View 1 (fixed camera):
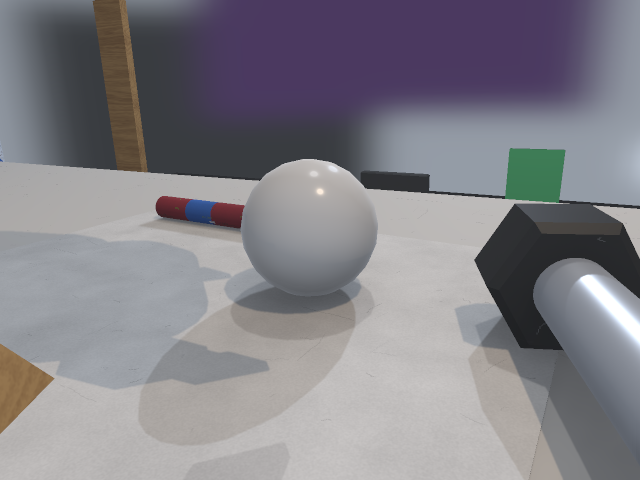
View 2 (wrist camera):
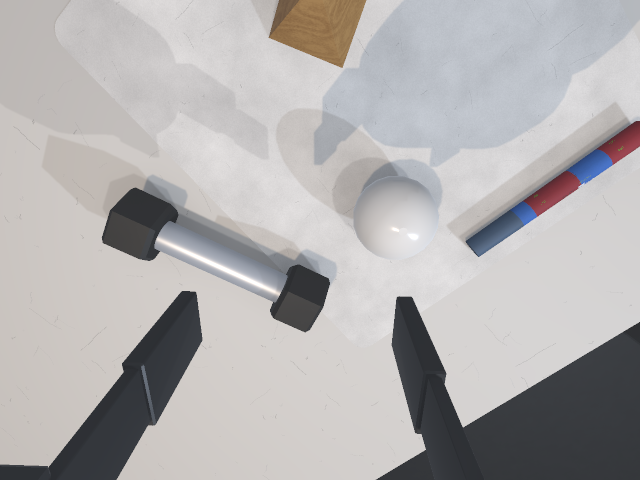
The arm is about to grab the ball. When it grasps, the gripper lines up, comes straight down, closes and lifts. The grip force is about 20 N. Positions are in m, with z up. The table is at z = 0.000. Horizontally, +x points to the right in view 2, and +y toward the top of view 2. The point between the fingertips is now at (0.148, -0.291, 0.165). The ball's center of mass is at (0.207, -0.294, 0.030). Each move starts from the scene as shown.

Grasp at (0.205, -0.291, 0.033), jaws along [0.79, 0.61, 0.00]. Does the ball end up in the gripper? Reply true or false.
true

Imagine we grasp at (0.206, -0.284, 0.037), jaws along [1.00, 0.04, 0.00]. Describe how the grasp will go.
It's held firmly, and lifts cleanly.

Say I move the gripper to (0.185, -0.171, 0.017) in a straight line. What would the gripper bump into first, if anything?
The pyramid
